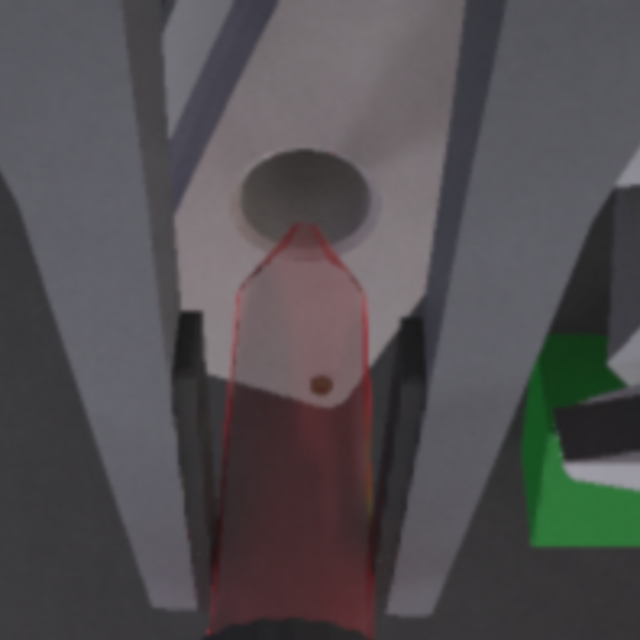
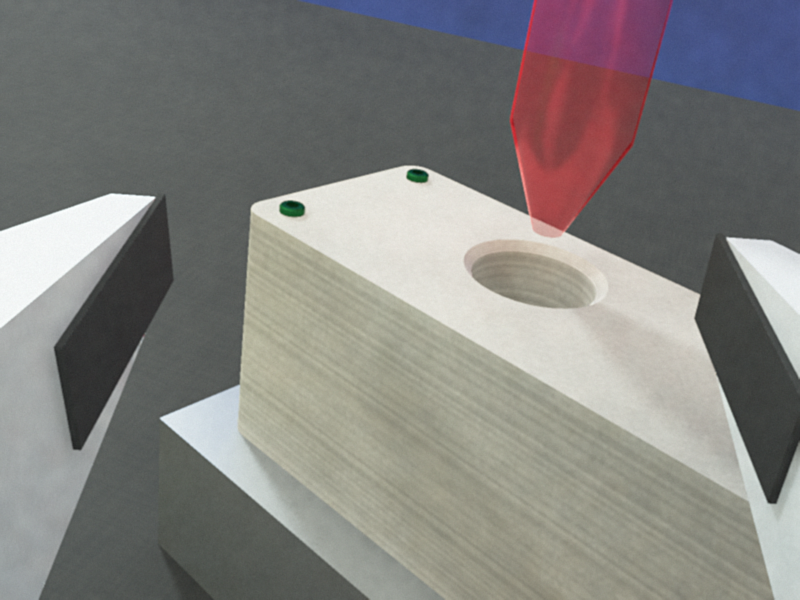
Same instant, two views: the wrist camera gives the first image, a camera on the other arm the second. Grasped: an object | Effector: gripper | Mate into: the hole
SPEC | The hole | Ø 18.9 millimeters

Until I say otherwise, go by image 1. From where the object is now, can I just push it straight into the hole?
Yes. It's lined up and straight, so slide it straight in.
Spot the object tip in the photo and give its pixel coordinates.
[304, 233]
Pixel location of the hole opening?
[305, 206]
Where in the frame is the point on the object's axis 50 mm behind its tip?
[294, 519]
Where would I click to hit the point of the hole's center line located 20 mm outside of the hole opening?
[301, 297]
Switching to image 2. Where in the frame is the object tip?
[547, 231]
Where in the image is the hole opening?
[535, 271]
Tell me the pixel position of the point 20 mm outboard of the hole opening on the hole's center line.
[565, 144]
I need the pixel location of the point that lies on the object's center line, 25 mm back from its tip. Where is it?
[588, 60]
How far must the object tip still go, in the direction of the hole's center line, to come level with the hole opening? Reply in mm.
6.7 mm
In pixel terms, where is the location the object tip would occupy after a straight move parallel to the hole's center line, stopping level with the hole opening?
[537, 272]
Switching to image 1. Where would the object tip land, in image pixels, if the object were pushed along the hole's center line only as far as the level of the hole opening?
[305, 205]
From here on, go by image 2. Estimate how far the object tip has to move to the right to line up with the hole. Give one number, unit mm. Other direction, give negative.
-0.3
